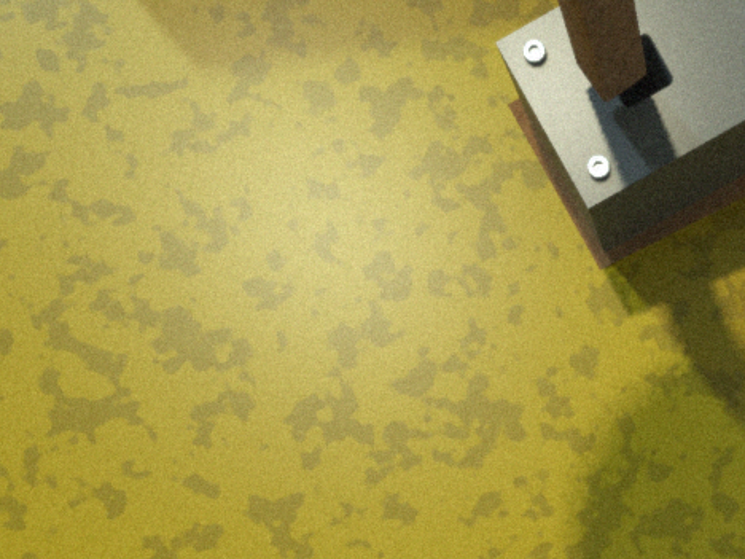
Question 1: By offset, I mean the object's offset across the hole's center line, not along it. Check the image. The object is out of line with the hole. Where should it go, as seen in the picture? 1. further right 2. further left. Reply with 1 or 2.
1
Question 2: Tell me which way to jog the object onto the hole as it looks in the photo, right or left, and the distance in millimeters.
Right, 4.5 millimeters
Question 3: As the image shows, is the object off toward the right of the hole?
No
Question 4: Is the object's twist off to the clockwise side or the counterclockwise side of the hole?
counterclockwise
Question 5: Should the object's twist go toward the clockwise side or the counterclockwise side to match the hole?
clockwise
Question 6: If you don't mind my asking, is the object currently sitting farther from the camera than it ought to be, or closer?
closer
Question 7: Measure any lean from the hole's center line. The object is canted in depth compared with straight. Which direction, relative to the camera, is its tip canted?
Toward the camera
